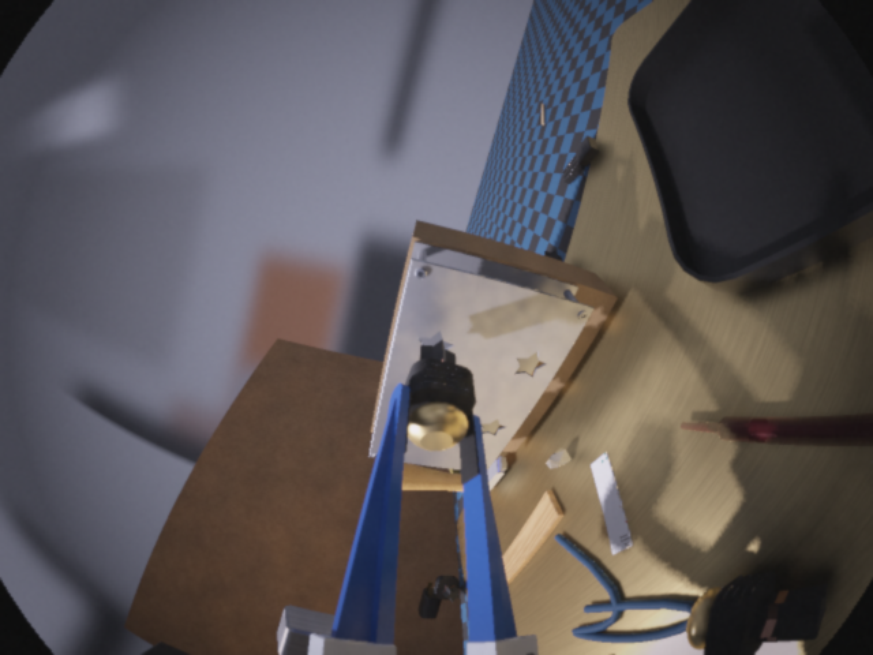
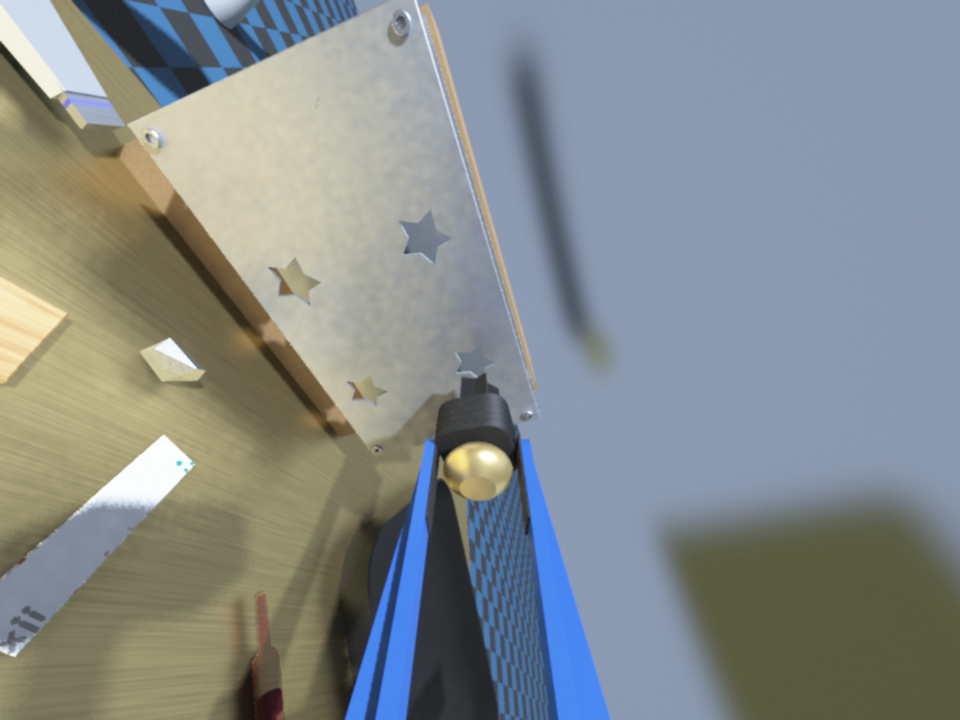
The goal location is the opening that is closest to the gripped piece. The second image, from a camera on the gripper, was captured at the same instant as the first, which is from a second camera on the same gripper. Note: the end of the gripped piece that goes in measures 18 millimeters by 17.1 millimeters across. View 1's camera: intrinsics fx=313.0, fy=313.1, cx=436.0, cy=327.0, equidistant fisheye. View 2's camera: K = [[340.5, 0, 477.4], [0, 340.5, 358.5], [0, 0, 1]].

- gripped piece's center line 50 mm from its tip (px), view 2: (477, 483)
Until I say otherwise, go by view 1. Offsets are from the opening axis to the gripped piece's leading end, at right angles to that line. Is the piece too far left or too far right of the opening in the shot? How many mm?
Right, 0.9 mm
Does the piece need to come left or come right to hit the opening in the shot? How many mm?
Left, 0.9 mm
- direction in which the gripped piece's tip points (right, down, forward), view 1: [0.00, -0.57, 0.82]
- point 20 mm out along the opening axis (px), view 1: (434, 372)
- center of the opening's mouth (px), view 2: (473, 363)
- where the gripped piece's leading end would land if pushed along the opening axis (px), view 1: (436, 338)
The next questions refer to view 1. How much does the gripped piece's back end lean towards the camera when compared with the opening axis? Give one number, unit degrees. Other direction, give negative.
0
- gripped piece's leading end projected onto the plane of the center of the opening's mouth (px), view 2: (477, 371)
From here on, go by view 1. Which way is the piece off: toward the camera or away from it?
Toward the camera, 5.0 mm.
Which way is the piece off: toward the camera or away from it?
Toward the camera, 5.0 mm.
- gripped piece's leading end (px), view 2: (477, 386)
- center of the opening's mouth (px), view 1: (434, 346)
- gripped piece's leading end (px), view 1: (436, 353)
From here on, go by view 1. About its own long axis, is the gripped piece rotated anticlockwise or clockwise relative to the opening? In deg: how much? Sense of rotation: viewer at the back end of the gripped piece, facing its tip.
clockwise, 4°
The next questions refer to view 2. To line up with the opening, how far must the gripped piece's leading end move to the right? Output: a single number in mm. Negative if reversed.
-2.0
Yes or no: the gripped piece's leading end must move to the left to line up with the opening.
yes
